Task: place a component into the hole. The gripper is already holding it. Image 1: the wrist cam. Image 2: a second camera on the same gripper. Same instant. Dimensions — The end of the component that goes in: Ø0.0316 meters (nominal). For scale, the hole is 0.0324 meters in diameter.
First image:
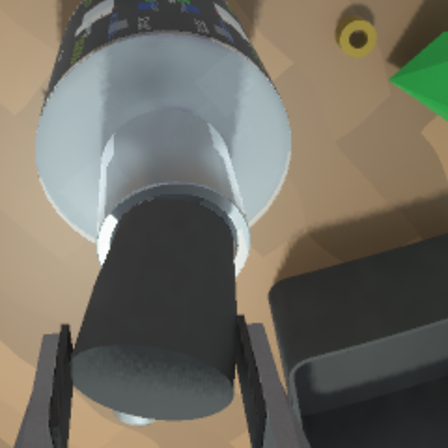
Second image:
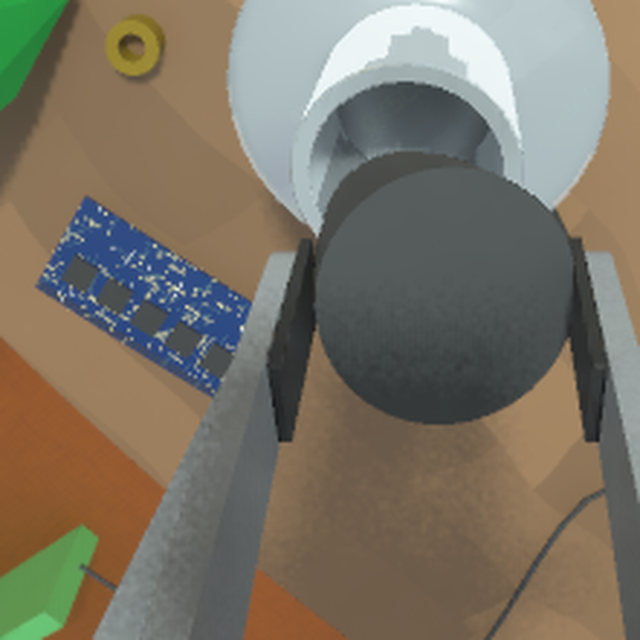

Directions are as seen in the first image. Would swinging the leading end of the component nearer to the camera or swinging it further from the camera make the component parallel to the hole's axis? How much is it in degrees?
further, 13 degrees
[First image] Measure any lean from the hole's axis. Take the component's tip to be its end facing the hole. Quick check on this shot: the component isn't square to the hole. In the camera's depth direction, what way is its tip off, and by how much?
Toward the camera, 13°
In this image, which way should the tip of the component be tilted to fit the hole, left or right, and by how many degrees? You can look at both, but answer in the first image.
Left, 12 degrees
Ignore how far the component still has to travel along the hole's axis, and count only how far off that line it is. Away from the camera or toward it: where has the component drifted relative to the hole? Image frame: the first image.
Toward it
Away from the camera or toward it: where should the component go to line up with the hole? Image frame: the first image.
Away from it
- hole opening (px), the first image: [174, 248]
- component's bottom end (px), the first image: [175, 238]
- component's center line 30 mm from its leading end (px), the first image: [156, 349]
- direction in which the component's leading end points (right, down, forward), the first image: [0.17, -0.69, 0.70]
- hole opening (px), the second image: [406, 175]
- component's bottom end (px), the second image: [405, 234]
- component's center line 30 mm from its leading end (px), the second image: [437, 282]
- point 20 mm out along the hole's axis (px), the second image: [399, 229]
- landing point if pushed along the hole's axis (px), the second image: [407, 218]
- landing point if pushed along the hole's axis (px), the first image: [173, 223]
